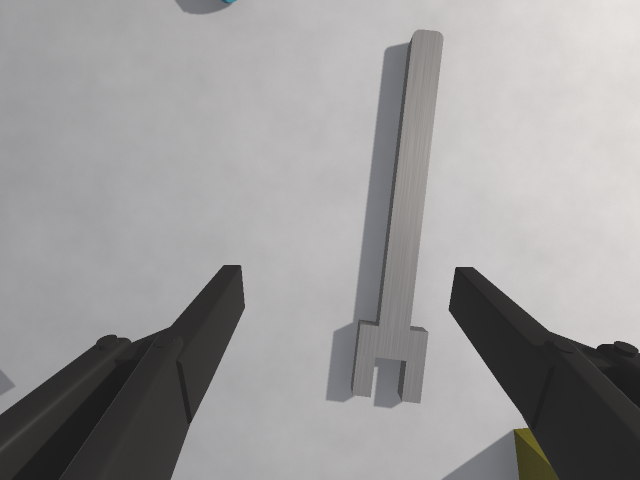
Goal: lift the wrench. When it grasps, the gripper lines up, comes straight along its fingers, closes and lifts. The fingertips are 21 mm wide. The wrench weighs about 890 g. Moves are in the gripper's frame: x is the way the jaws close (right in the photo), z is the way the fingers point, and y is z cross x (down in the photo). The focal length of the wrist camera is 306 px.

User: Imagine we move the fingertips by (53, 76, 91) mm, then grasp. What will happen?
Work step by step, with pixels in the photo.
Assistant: Open fingertips: (345, 318) and (459, 319)
Their height above the table: 9 mm
Way in: clear.
The fingers overlap it by 10 mm from their tips.
Width at the pads: 53 mm
Once gripped, the pads press on it head-on.
Weight: about 890 g
Center of mass: (403, 231)
That's more twist than the pads can resist.
Answer: It swings in the fingers, since they grip too far from its center of mass.
